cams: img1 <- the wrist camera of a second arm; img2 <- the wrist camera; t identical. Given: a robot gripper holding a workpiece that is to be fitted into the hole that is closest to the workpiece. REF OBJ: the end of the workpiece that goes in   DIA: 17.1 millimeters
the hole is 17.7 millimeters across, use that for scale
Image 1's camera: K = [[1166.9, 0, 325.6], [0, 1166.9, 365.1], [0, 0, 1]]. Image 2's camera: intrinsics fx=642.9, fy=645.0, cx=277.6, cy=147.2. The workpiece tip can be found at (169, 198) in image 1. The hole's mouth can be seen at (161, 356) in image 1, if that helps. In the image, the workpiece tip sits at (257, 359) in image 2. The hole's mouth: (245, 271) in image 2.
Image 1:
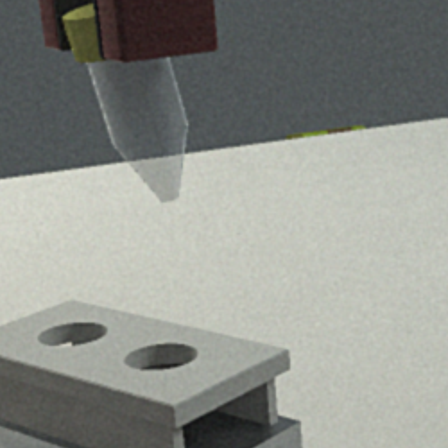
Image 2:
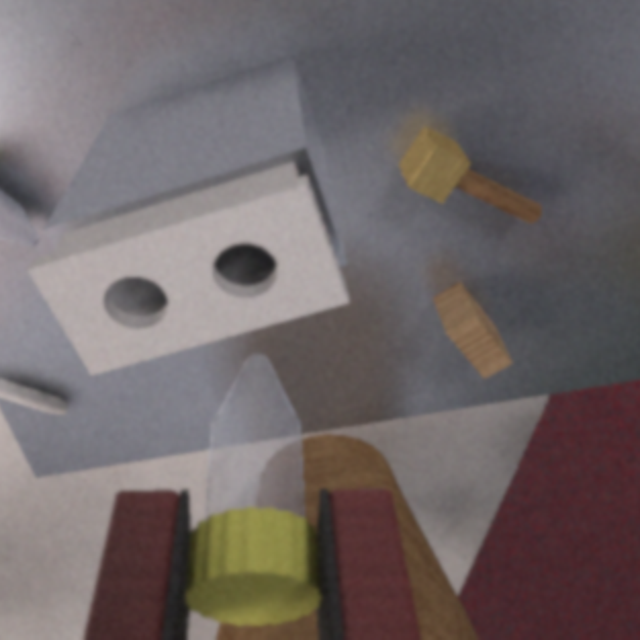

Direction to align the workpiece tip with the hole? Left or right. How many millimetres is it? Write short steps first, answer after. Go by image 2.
Tip at (257, 359), hole at (245, 271)
Gap along the axis ≈ 38.3 mm
Pushed straight in, it lands at (258, 255)
Its miss has a component of 12.7 px right
Scale that way ≈ 3.75 px/mm
Offset = 12.7 / 3.75 = 3.4 mm
Answer: 3.4 mm left
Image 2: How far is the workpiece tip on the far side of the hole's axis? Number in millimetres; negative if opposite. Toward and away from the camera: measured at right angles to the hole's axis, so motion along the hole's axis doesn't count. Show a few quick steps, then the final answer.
Image 2: tip at (257, 359), hole at (245, 271)
Image 1: tip at (169, 198), hole at (161, 356)
Let g be the gap along the axis, d the offset away from image 2's camera, and s the offset to the right in image 2
s ≈ 3.4 mm
In image 2 it looks 18.2 mm out along the axis: 0.58 g + 0.81 d - 0.01 s = 18.2
In image 1 it looks 35.4 mm out along the axis: 0.94 g - 0.13 d - 0.32 s = 35.4
Solving: g = 38.2 mm, d = -4.8 mm
Answer: -4.8
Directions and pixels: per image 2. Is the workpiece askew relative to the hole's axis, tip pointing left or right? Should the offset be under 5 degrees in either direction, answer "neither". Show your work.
Tip at (257, 359)
30 mm back along its center line: (254, 508)
If it were straight, that would be at (256, 488)
The difference has a component of 0.7 px left
At about 5.85 px/mm, that's 0.7 / 5.85 = 0.1 mm
Its rear end leans asin(0.1 / 30) = 0° that way
Answer: neither
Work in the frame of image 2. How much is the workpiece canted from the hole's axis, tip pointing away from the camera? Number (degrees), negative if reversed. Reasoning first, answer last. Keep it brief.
If it were straight, the workpiece would be seen about 43° from end-on
It's seen about 54° from end-on
Its rear end leans 54 - 43 = 11° away from the camera, so its tip points towards the camera
Answer: -11
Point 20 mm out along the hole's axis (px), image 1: (152, 276)
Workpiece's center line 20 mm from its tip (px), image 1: (144, 113)
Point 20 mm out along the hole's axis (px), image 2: (243, 320)
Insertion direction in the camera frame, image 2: [-0.02, -0.42, 0.91]
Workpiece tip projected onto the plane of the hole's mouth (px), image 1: (186, 355)
